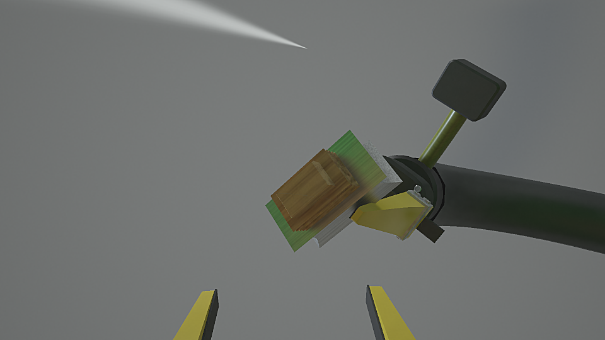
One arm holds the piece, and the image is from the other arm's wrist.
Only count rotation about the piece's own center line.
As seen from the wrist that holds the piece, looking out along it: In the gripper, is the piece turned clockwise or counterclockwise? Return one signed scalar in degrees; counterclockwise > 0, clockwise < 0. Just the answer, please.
+13.7
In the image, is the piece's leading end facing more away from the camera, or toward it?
toward
